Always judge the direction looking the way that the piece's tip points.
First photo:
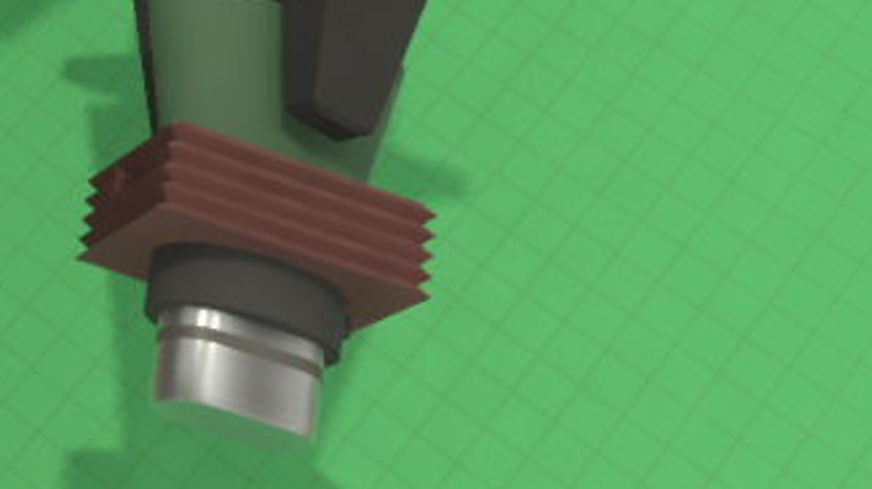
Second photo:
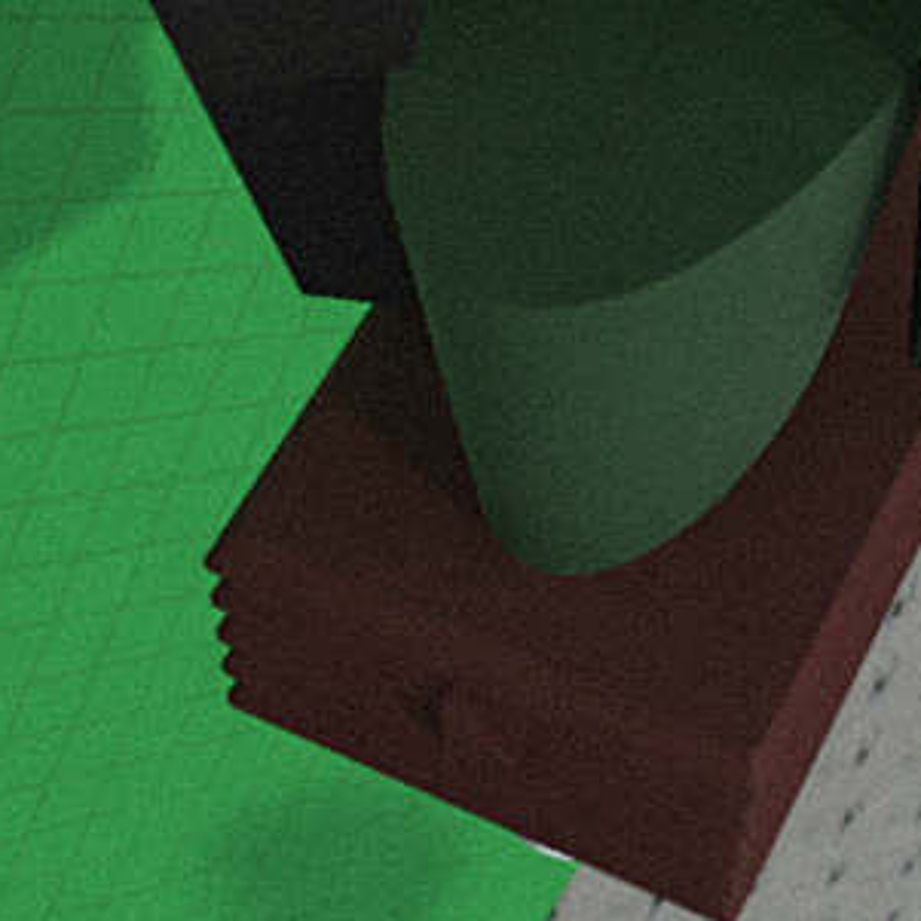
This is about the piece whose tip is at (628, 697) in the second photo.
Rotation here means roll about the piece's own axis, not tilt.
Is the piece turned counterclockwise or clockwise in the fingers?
Clockwise
